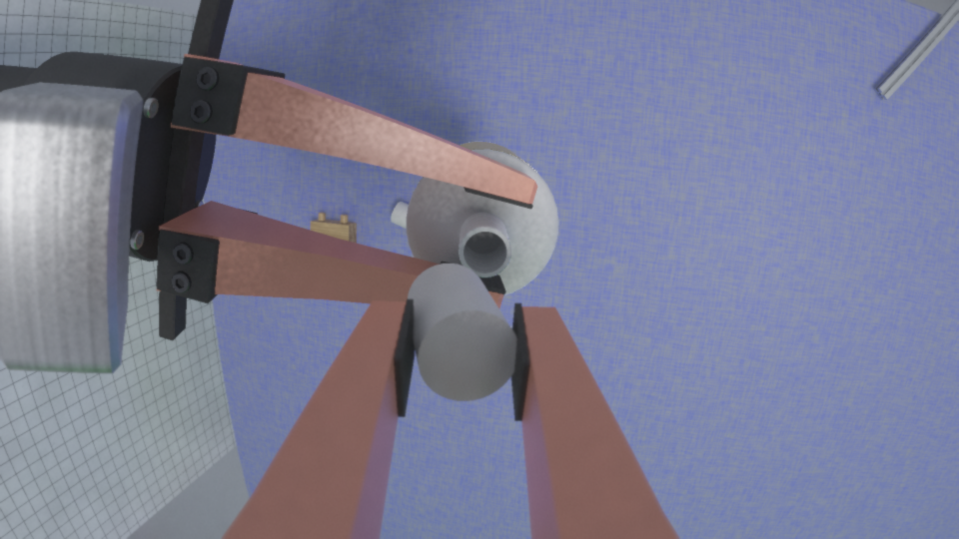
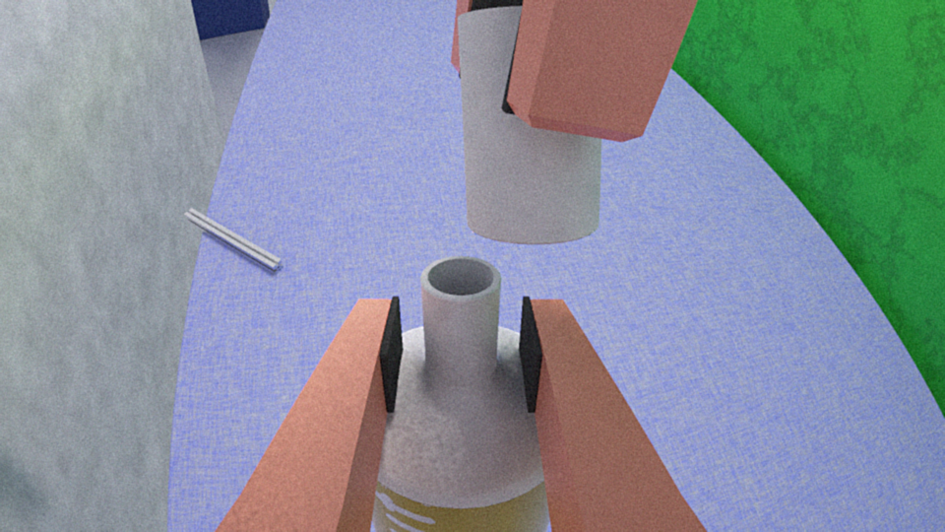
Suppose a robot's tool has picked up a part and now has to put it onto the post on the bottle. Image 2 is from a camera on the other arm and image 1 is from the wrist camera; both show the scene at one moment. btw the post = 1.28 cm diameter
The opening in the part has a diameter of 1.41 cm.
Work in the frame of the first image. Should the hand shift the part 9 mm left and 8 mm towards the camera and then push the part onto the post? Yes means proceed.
No. That move goes the wrong way. Swing the part's back end 11 degrees left, pivoting on its leading end. Shift the part 9 mm right and 8 mm towards the camera. Then push it straight on.
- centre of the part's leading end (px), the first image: [446, 301]
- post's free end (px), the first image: [485, 252]
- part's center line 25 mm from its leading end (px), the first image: [467, 352]
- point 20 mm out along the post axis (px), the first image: [488, 279]
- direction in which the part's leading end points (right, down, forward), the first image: [-0.18, -0.31, 0.93]
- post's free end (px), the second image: [460, 276]
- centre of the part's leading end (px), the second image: [533, 223]
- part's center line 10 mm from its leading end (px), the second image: [532, 149]
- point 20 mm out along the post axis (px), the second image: [460, 154]
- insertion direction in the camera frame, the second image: [0.00, 0.84, 0.54]
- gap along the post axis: 13 mm
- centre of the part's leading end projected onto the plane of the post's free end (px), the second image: [526, 299]
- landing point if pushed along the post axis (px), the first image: [449, 282]
